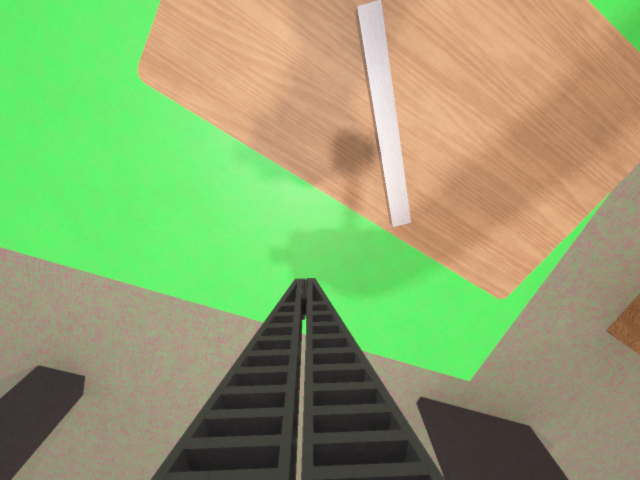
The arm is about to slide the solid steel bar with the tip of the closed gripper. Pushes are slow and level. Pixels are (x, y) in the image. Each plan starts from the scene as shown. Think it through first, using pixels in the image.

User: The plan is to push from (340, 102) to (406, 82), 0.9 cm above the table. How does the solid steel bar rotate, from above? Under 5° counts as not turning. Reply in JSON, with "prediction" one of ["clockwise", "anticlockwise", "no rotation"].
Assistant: Center of mass: (385, 128)
Looking along the push, its line passes 3.3 cm left of the center of mass.
Pushing on the left turns it clockwise.
Answer: {"prediction": "clockwise"}

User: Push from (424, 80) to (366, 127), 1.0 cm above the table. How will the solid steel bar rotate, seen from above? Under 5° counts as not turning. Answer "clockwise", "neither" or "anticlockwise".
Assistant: Center of mass: (385, 128)
Looking along the push, its line passes 1.2 cm right of the center of mass.
Pushing on the right turns it counterclockwise.
Answer: anticlockwise
